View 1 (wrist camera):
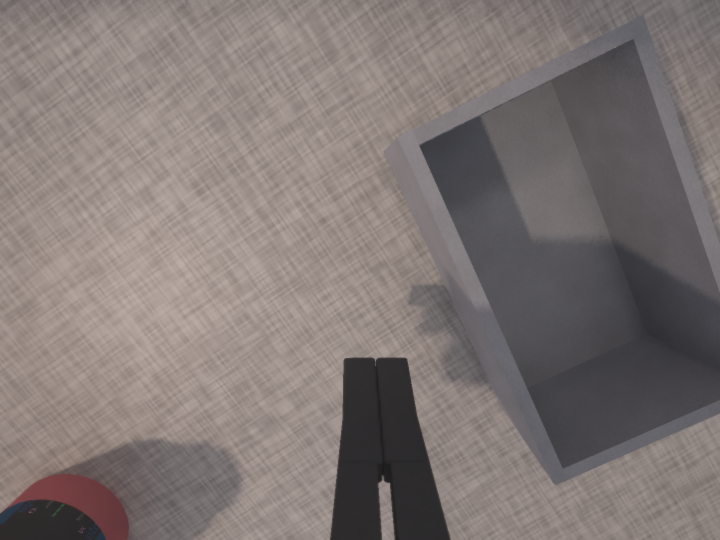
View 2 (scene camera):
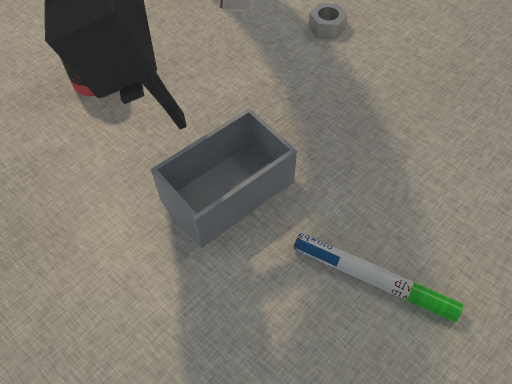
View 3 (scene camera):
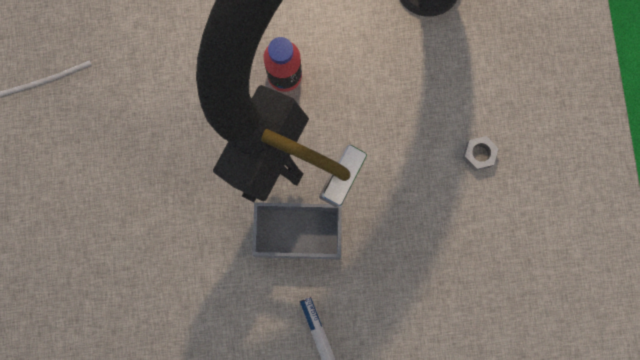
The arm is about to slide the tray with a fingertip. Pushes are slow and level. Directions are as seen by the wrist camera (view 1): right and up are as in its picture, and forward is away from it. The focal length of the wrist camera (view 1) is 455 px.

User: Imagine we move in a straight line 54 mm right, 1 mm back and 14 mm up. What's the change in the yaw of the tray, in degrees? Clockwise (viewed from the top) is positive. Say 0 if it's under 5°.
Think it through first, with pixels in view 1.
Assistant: The push goes from (375, 366) to (564, 318).
In view 1, it goes mostly right.
The center of mass is at (547, 255). Projected to the push's height, it's at (582, 268).
The push's line passes below the center of mass.
Pushing right, below the center of mass, turns it counterclockwise.
Answer: -19

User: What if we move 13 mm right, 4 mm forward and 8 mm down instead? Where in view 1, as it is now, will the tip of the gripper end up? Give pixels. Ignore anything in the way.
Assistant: (417, 390)

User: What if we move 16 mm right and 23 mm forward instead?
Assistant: (420, 352)
